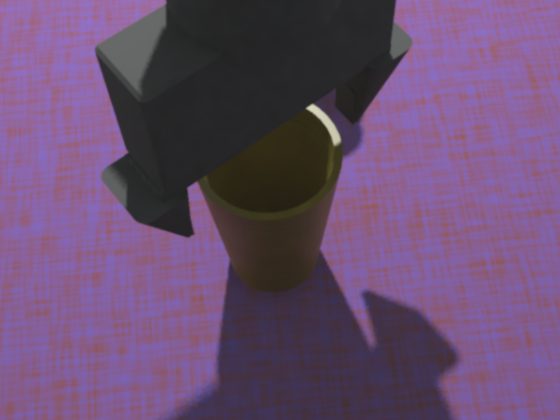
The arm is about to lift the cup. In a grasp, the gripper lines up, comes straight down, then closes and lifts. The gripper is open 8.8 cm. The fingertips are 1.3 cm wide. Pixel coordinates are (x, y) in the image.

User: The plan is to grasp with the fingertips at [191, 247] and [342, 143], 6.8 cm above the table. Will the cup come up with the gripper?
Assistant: Yes
